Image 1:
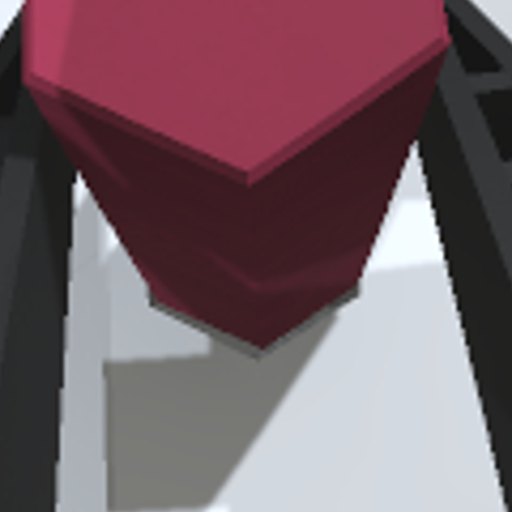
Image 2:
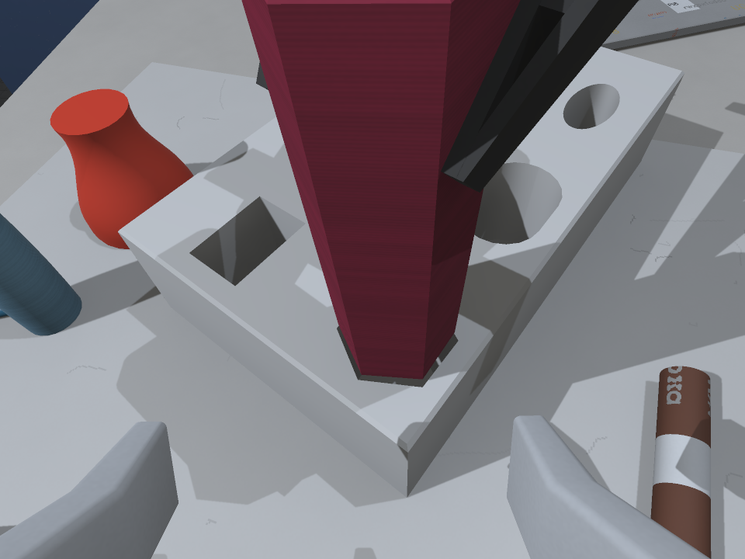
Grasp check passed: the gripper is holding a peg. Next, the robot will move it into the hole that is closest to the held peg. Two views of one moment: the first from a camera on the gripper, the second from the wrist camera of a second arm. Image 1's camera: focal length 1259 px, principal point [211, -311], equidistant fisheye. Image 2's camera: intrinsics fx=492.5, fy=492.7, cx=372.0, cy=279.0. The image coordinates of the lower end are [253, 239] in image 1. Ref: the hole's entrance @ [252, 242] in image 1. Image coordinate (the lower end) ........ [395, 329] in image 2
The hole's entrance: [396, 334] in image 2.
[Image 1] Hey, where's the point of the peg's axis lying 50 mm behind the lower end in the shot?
[245, 151]
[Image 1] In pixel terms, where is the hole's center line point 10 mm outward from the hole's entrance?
[255, 236]
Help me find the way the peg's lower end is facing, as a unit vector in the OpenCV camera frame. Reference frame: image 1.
[0.05, 0.59, 0.81]
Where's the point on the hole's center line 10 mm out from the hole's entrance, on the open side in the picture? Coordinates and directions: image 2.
[396, 316]
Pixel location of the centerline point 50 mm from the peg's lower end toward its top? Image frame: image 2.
[390, 224]
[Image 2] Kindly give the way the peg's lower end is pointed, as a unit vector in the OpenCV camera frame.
[0.06, 0.49, 0.87]
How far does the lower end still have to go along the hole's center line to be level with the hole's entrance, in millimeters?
3 mm
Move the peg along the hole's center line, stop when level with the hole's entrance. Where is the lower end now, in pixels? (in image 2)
[396, 334]
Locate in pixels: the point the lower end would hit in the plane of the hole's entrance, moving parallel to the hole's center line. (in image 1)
[252, 241]
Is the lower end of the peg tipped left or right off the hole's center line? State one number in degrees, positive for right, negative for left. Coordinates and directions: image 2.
1
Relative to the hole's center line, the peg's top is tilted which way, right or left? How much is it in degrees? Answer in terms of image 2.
left, 1°
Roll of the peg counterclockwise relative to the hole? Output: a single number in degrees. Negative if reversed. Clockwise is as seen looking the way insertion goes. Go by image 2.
2
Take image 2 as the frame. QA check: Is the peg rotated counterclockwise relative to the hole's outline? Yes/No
Yes
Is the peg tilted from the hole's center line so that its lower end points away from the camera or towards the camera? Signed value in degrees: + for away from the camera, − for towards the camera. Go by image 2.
6
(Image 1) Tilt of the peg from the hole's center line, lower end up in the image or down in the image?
down
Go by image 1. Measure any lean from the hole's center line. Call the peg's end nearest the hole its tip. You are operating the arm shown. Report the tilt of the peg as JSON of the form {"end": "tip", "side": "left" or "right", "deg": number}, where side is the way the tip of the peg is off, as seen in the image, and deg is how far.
{"end": "tip", "side": "right", "deg": 4}
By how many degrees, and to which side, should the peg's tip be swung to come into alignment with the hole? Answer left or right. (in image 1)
4 degrees, left
